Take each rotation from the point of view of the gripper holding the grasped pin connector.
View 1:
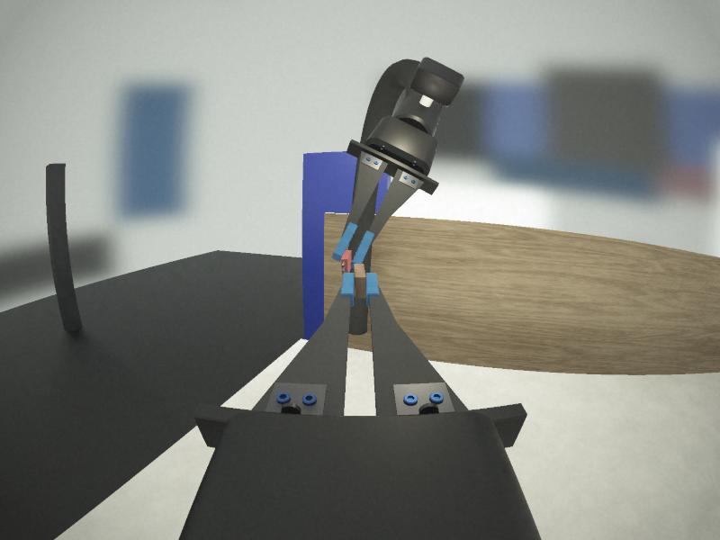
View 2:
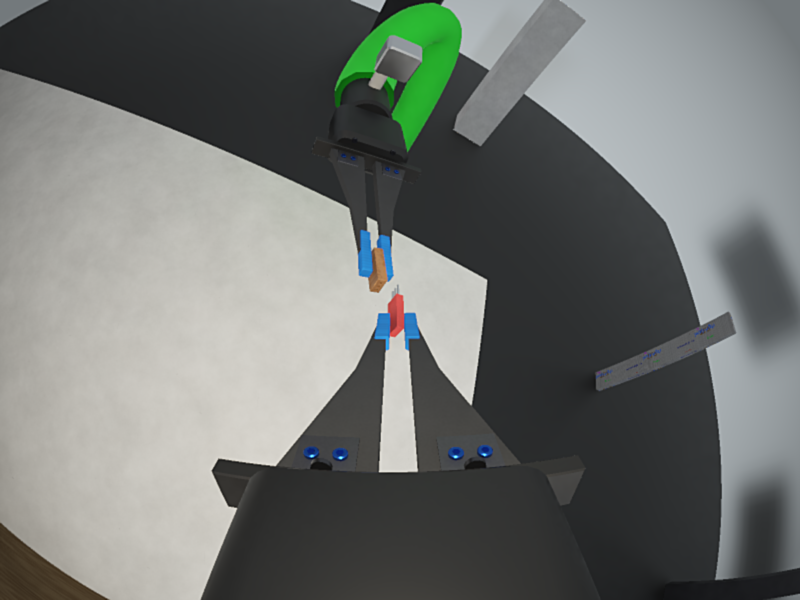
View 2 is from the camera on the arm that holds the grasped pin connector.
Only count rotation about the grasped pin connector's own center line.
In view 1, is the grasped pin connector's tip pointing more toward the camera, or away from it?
toward
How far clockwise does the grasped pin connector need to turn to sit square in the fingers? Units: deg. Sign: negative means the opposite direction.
-27
